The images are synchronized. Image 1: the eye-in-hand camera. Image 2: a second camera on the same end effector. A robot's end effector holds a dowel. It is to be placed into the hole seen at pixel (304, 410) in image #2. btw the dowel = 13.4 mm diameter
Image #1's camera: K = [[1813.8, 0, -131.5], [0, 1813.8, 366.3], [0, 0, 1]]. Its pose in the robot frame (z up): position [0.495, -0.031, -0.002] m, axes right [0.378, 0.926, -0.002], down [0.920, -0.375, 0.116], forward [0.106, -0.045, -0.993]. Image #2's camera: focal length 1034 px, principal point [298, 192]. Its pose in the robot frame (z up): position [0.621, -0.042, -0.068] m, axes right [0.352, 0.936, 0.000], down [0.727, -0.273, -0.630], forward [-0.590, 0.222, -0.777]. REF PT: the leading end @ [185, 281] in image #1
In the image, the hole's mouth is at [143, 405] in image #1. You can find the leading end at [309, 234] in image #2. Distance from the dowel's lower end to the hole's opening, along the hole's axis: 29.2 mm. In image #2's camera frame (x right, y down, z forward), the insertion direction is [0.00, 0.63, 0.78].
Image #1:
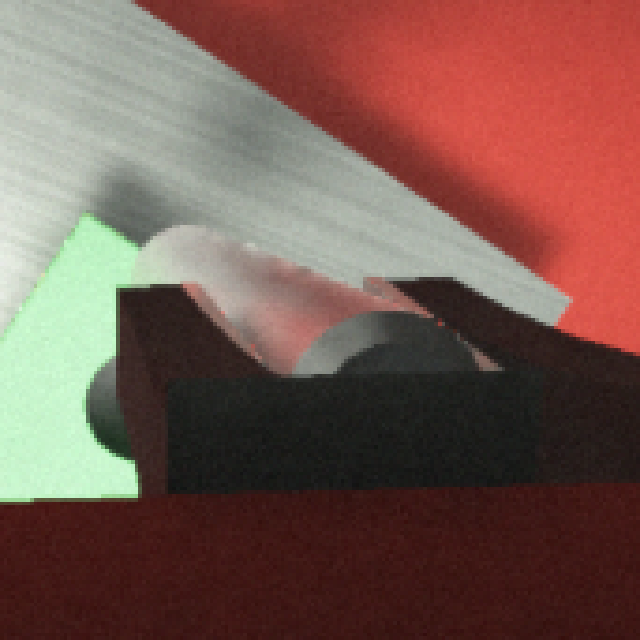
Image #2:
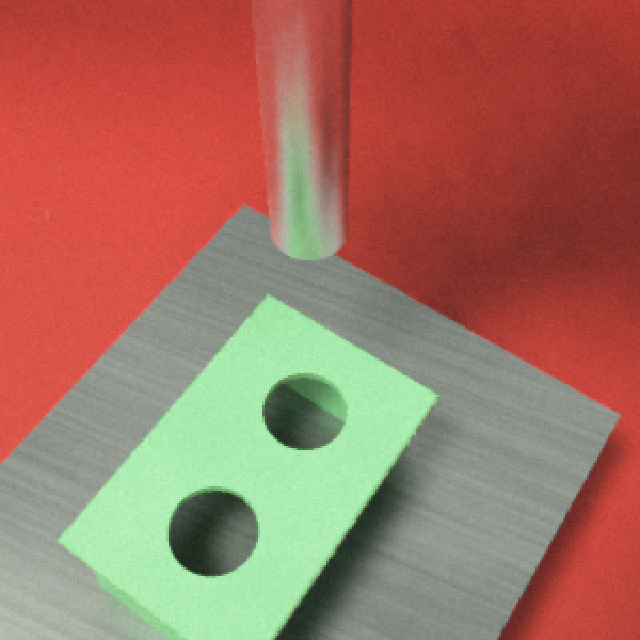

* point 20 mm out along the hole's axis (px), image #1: [167, 427]
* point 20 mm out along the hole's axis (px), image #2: [305, 355]
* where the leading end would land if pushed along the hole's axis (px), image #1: [147, 266]
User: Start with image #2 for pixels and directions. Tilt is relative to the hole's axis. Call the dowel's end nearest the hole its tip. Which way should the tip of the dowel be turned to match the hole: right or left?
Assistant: Left
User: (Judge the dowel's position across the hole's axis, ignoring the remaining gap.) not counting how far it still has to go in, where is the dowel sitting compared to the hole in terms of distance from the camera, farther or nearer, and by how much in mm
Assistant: farther, 18.4 mm
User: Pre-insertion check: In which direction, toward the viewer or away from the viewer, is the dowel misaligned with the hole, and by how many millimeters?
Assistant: Away from the viewer, 18.4 mm
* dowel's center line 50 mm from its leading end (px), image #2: [303, 18]
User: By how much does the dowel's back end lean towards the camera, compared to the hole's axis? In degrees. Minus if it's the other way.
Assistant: 1
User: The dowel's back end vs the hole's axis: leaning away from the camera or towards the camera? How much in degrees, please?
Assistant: towards, 1°
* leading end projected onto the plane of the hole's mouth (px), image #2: [308, 324]
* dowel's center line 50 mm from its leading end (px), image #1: [268, 335]
